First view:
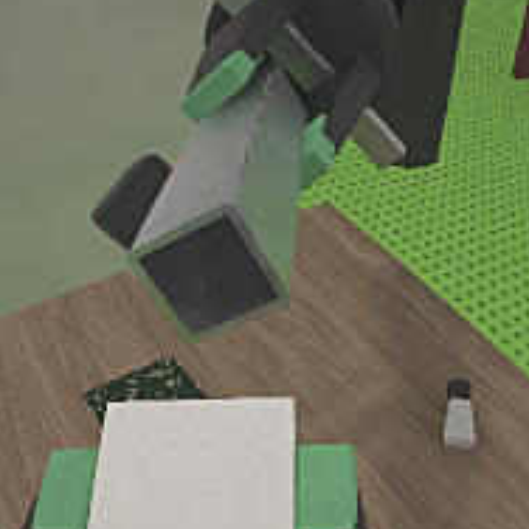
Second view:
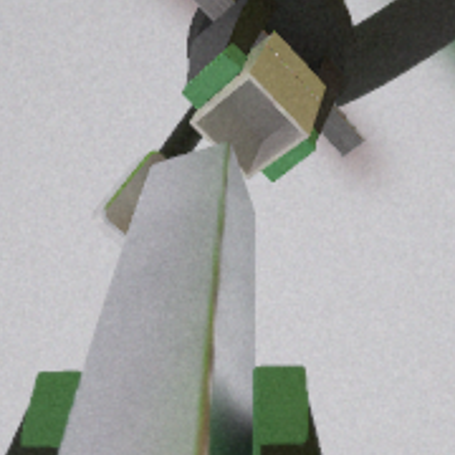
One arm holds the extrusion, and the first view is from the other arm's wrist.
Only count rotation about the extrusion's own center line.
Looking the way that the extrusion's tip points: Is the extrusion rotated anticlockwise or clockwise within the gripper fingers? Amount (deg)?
Anticlockwise, 15.2°
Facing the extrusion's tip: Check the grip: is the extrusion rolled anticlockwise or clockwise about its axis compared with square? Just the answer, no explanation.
Clockwise
